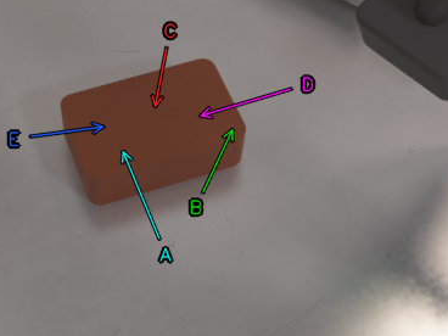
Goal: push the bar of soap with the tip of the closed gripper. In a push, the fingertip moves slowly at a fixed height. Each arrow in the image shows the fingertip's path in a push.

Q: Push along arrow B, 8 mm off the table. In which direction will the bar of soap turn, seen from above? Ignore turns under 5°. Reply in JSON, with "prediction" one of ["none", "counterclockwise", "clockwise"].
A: {"prediction": "counterclockwise"}
